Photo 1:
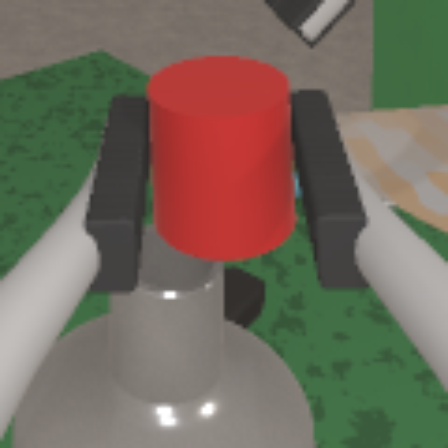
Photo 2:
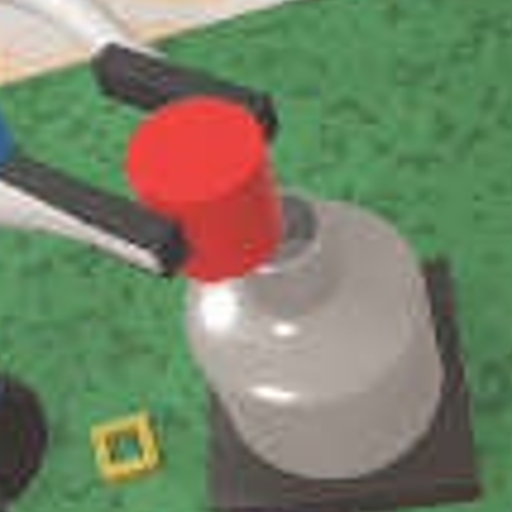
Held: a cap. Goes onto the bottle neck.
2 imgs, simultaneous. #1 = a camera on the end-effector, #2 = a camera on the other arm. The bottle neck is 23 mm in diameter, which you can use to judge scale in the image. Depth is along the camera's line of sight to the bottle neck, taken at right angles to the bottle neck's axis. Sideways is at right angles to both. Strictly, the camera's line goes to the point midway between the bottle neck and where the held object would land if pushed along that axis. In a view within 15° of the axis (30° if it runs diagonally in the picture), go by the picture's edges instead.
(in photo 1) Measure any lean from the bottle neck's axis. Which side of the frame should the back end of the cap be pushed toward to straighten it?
Right
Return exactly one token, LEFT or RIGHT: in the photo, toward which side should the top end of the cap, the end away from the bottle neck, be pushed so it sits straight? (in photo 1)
RIGHT
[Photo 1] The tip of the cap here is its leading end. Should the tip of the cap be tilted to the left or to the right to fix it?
The tip should be tilted to the left.
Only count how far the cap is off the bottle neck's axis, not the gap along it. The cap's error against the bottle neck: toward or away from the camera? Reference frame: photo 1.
Toward
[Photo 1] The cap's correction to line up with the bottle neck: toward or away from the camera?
Away
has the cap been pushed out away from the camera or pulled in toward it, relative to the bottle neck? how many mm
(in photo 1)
pulled in toward the camera, 5.1 mm
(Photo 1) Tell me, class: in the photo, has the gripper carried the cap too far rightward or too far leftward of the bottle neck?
It has carried it too far rightward.
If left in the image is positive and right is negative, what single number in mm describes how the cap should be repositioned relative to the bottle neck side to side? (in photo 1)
+11.1 mm
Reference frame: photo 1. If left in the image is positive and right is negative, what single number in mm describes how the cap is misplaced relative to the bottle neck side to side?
-11.1 mm
